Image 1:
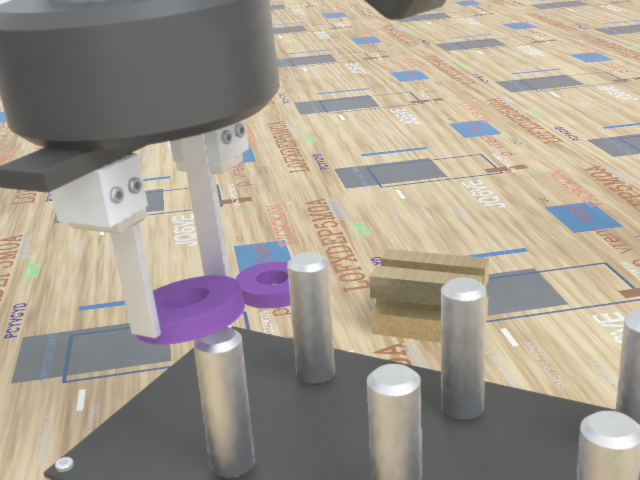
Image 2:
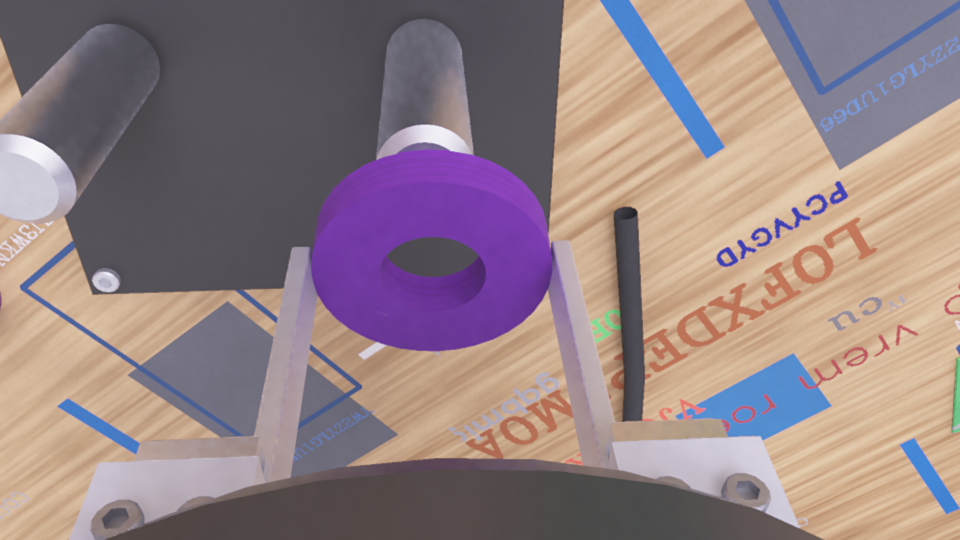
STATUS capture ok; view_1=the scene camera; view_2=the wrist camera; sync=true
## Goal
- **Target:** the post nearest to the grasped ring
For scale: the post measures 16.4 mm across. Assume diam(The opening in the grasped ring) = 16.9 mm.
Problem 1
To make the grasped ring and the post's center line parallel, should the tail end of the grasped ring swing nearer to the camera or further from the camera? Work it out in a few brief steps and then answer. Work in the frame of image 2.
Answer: If it were straight, the grasped ring would be seen about 34° from end-on
It's seen about 43° from end-on
Its tail end leans 43 - 34 = 9° further from the camera, so its leading end points nearer to the camera
So: nearer

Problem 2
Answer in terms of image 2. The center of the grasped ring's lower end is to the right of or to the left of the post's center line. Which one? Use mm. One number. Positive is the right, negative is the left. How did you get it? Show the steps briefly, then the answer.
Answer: Leading end at (432, 241), post at (425, 176)
Gap along the axis ≈ 4.6 mm
Pushed straight on, it lands at (432, 226)
Its miss has a component of 5.8 px to the right
Scale that way ≈ 6.02 px/mm
Offset = 5.8 / 6.02 = 1.0 mm
So: 1.0

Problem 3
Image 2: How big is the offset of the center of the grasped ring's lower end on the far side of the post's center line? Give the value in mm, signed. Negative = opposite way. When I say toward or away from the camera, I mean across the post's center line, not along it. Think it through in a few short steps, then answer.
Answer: Image 2: leading end at (432, 241), post at (425, 176)
Image 1: leading end at (190, 318), post at (217, 335)
Let g be the gap along the axis, d the offset away from image 2's camera, and s the offset to the right in image 2
s ≈ 1.0 mm
In image 2 it looks 10.7 mm out along the axis: 0.49 g + 0.87 d - 0.01 s = 10.7
In image 1 it looks 6.6 mm out along the axis: 0.87 g + 0.3 d - 0.38 s = 6.6
Solving: g = 4.7 mm, d = 9.7 mm
So: 9.7
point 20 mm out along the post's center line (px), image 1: (210, 282)
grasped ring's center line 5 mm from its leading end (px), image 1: (186, 305)
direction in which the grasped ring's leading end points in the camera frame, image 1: [0.20, 0.93, 0.31]
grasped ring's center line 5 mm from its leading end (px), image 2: (432, 262)
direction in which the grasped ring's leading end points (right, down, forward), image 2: [-0.05, -0.71, 0.70]
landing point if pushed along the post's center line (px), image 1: (192, 330)
